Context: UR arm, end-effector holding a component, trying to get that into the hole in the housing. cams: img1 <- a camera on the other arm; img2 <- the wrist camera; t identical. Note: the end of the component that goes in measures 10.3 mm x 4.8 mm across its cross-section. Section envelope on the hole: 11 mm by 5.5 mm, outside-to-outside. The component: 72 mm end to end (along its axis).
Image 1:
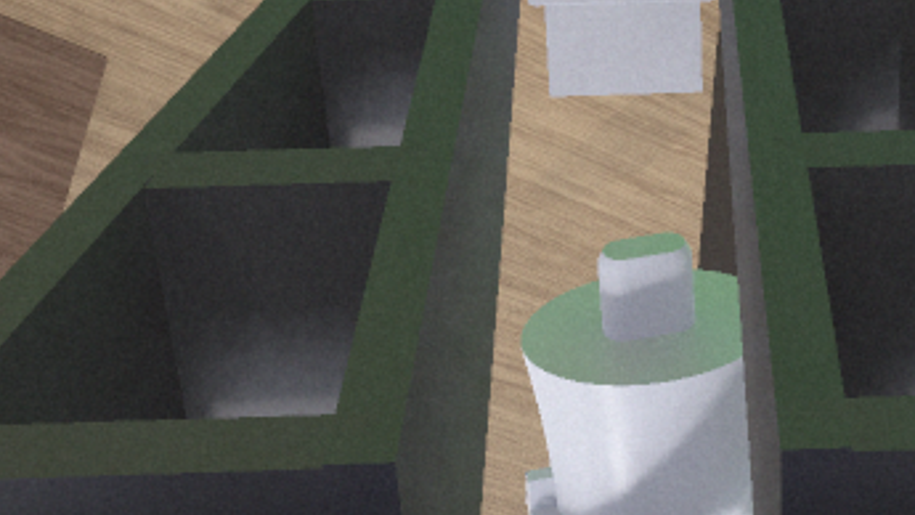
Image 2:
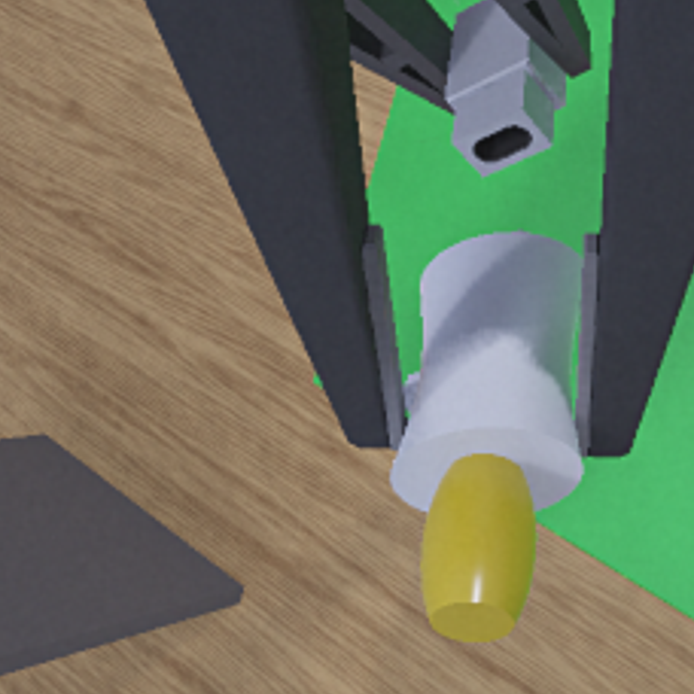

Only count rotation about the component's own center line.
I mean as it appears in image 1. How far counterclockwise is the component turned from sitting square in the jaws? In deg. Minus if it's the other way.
-22
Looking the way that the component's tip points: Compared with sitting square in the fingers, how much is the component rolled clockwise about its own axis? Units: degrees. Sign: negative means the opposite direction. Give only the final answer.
-22
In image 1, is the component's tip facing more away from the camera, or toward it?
toward
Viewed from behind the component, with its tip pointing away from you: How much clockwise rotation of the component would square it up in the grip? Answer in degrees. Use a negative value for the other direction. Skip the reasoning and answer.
22
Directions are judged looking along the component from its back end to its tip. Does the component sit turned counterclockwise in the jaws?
yes
